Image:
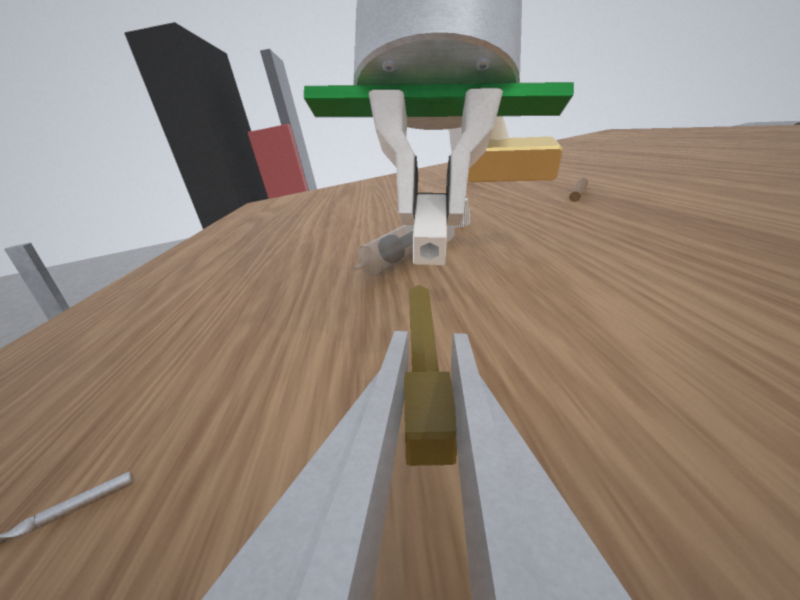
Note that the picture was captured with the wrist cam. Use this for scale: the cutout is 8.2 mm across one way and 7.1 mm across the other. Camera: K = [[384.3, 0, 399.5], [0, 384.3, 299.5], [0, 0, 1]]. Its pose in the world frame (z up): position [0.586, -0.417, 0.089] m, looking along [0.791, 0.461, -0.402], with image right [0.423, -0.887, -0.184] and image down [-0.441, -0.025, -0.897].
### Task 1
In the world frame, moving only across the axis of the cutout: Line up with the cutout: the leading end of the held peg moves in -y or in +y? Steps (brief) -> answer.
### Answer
Move right ≈ 2.9 mm, along [0.35, -0.91, -0.21]
Move away from the camera ≈ -2.3 mm, along [0.24, 0.30, -0.92]
y: 2.9 × -0.91 + -2.3 × 0.3 = -3.3 mm
Answer: -y

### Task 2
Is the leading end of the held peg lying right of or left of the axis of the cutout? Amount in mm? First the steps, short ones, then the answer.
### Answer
Tip at (418, 293), cutout at (429, 251)
Gap along the axis ≈ 21.0 mm
Pushed straight in, it lands at (421, 255)
Its miss has a component of 7.8 px left
Scale that way ≈ 2.66 px/mm
Offset = 7.8 / 2.66 = 2.9 mm
Answer: 2.9 mm left

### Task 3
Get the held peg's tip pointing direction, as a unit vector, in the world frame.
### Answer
[0.90, 0.40, 0.16]

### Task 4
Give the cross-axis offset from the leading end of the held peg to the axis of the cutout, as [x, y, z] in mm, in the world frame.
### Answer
[0.5, -3.4, 1.5]

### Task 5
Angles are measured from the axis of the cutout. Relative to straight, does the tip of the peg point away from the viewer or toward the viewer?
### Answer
away

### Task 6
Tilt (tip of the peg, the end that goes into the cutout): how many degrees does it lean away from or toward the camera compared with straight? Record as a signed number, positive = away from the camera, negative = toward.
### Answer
11°

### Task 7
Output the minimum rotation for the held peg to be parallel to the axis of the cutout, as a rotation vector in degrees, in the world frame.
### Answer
[5, -8, -7]

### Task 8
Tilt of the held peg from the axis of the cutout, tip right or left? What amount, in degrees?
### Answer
5° left

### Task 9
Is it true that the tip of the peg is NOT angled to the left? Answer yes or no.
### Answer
no

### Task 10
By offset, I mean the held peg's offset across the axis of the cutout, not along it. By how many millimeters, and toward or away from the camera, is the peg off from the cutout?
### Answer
2.3 mm away from the camera.

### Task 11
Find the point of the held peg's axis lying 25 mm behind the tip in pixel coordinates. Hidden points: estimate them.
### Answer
(422, 340)

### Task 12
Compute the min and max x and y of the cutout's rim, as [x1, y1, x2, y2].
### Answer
[419, 242, 439, 259]

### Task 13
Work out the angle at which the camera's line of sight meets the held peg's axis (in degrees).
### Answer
33

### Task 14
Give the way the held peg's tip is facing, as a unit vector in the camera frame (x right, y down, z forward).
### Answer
[0.00, -0.55, 0.83]

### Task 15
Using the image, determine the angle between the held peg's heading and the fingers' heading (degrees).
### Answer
21

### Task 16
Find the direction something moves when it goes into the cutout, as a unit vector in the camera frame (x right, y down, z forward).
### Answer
[0.08, -0.69, 0.71]
